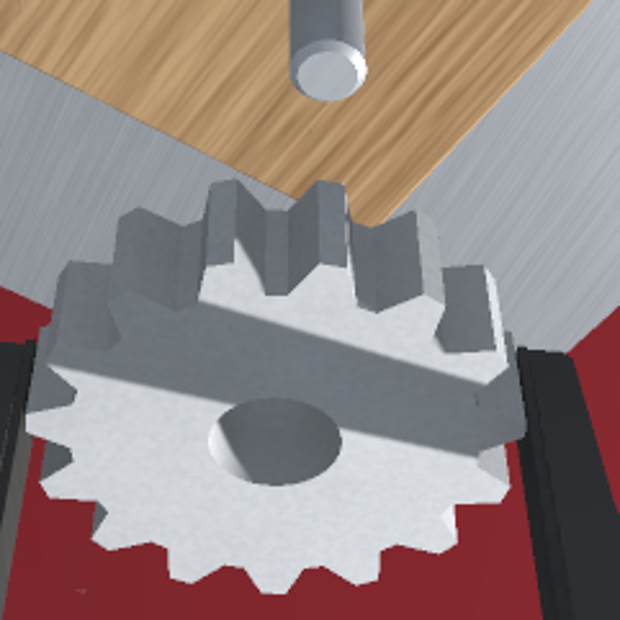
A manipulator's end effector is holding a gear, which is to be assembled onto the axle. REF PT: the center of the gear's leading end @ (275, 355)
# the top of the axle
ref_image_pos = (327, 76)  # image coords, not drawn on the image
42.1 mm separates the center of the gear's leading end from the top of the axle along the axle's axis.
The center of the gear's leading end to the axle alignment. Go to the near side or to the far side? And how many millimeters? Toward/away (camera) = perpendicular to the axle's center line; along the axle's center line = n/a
far side, 1.0 mm

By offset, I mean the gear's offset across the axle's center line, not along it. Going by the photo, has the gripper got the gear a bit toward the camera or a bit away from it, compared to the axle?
A bit toward the camera, 1.0 mm.

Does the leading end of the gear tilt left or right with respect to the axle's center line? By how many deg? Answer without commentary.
0 degrees
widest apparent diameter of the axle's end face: 60 px
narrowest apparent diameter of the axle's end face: 48 px
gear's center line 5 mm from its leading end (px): (275, 399)
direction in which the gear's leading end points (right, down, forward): [0.01, -0.59, 0.81]
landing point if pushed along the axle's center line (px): (279, 69)
